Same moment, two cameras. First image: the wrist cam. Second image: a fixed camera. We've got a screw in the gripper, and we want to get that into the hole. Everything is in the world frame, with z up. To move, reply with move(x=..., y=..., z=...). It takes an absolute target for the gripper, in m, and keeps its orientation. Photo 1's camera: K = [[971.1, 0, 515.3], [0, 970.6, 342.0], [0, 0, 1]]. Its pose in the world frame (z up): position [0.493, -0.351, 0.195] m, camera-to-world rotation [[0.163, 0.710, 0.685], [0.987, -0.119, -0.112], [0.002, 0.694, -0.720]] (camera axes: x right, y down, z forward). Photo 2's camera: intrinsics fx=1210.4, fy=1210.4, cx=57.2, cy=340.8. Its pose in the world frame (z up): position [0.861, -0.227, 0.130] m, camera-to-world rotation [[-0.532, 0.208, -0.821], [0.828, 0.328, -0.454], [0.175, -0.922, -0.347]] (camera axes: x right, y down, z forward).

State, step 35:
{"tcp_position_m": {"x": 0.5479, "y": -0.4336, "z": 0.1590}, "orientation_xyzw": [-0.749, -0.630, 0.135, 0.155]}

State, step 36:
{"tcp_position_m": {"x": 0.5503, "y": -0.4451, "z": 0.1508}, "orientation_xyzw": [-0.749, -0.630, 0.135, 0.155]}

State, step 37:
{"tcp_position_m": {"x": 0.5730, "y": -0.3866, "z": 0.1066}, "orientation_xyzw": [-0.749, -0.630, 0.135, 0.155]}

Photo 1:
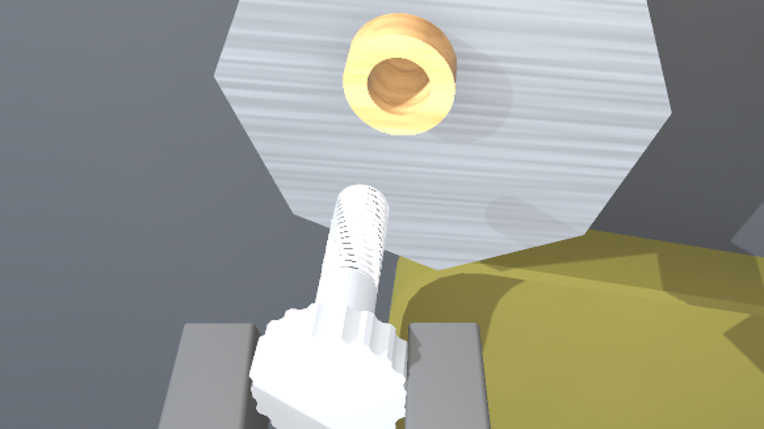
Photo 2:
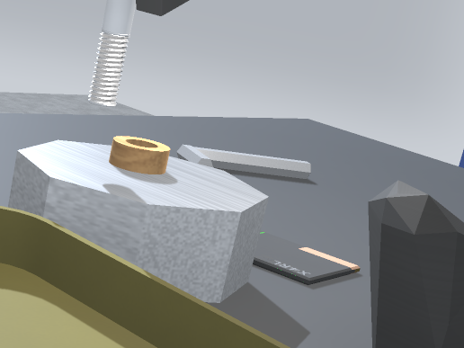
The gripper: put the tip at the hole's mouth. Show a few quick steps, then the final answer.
Now at {"x": 0.5730, "y": -0.3866, "z": 0.1066}
Move by {"x": -0.0127, "y": 0.0078, "z": -0.0099}
x: 0.5730 - 0.0127 = 0.5603
y: -0.3866 + 0.0078 = -0.3788
z: 0.1066 - 0.0099 = 0.0967
So: move(x=0.5603, y=-0.3788, z=0.0967)

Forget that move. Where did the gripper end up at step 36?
{"x": 0.5503, "y": -0.4451, "z": 0.1508}

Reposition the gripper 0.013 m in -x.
move(x=0.5600, y=-0.3866, z=0.1066)

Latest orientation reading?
[-0.749, -0.630, 0.135, 0.155]
